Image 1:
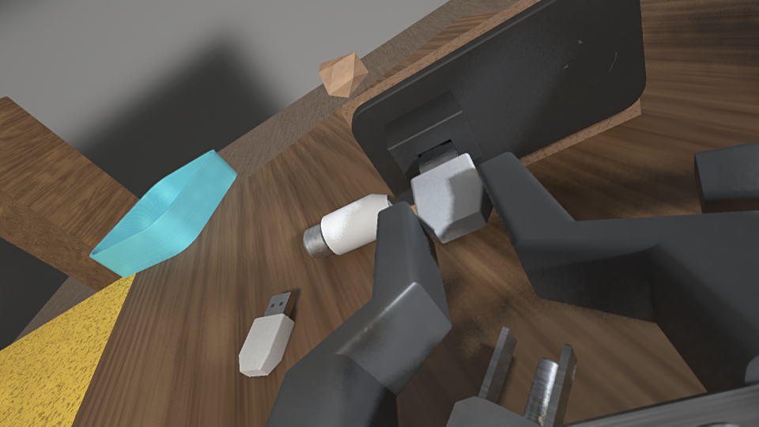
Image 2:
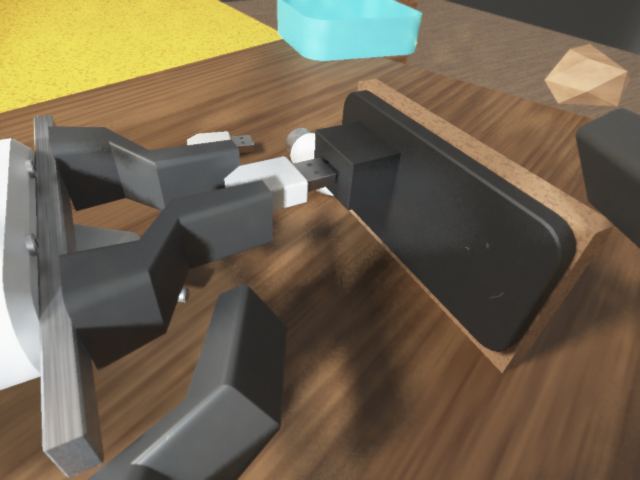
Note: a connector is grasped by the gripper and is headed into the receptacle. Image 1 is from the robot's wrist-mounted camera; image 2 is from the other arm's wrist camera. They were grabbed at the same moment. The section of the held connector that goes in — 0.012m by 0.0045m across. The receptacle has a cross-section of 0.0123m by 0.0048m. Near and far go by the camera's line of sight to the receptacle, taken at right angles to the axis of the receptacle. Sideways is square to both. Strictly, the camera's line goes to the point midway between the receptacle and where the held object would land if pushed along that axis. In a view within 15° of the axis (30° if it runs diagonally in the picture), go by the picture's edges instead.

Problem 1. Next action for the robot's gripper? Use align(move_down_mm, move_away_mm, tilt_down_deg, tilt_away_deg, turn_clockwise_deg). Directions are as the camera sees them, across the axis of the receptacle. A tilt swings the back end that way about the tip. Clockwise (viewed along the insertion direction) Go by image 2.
align(-0.1, -0.1, 0, 0, 0)
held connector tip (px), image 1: (436, 155)
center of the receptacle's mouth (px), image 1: (435, 153)
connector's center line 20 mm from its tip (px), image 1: (448, 192)
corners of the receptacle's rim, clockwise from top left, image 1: (415, 156), (450, 138), (456, 150), (421, 167)
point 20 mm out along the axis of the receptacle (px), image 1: (447, 189)
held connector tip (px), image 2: (327, 170)
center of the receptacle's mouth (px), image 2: (330, 169)
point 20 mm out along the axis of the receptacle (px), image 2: (277, 182)
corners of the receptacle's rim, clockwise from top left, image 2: (322, 155), (340, 172), (338, 184), (321, 167)
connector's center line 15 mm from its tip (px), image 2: (288, 180)
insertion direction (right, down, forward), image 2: [0.88, -0.28, 0.39]
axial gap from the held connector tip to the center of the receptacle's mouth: 1 mm
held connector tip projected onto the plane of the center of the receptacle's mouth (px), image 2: (330, 170)
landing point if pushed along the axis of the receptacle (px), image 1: (435, 153)
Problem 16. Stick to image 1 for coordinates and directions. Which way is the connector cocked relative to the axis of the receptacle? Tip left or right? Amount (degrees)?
0 deg
